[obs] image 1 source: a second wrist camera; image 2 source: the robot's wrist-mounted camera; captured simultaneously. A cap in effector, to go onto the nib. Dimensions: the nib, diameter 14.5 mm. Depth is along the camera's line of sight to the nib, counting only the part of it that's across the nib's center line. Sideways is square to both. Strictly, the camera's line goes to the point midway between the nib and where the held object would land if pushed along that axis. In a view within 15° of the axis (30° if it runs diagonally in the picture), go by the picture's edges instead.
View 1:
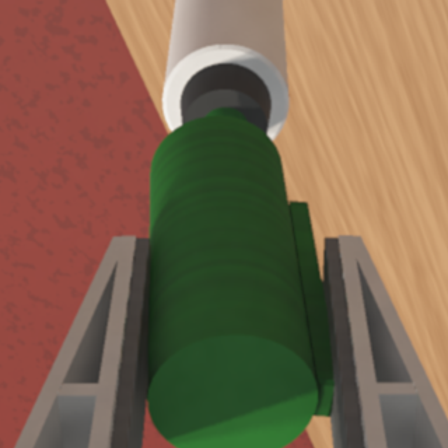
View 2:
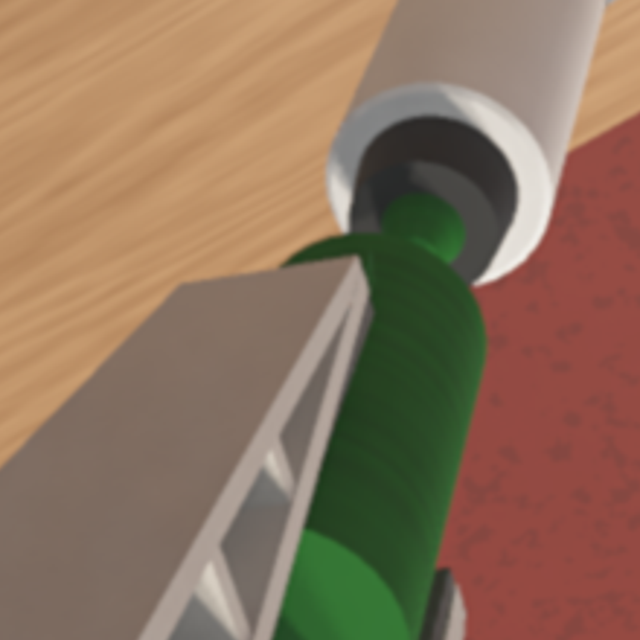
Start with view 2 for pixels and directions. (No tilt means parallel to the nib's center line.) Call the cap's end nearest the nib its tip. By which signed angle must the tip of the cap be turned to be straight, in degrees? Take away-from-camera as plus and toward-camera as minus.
-4°
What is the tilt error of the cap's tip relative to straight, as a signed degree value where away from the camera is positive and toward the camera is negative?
+4°
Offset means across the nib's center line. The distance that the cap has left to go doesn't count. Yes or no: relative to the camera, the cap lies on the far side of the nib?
Yes
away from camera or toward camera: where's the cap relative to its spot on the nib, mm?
away from camera, 1.7 mm
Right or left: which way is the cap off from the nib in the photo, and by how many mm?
Left, 1.0 mm
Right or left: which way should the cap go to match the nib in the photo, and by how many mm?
Right, 1.0 mm
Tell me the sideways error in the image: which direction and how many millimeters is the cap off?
Left, 1.0 mm
